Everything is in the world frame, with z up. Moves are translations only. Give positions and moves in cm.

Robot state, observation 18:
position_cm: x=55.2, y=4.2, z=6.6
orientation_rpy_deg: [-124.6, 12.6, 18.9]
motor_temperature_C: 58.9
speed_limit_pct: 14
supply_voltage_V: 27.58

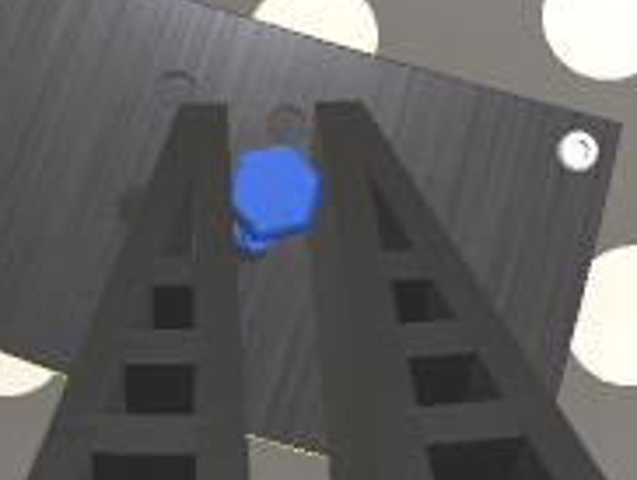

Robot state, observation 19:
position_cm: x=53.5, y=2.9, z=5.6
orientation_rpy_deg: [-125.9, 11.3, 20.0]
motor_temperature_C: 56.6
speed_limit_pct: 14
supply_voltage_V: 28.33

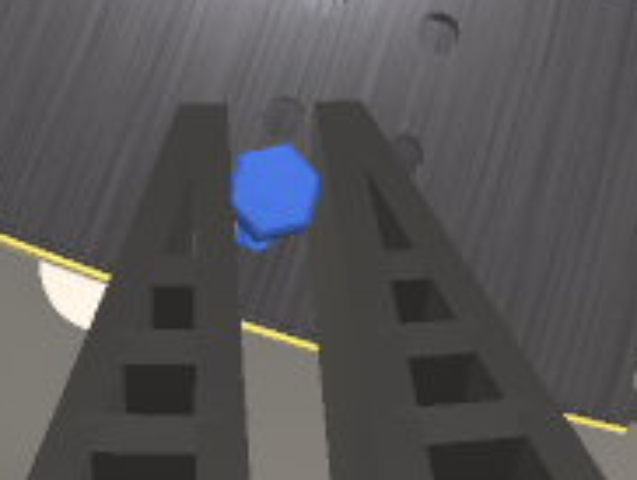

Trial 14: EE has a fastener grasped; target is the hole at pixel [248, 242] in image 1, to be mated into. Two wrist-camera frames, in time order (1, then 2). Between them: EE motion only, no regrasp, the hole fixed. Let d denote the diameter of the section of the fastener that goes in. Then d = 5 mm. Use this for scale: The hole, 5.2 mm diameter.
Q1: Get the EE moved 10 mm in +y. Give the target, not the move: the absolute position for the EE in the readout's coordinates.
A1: x=53.5, y=3.9, z=5.6
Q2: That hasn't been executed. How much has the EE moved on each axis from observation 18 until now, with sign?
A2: x=-1.7, y=-1.3, z=-1.0
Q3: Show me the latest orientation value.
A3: [-125.9, 11.3, 20.0]
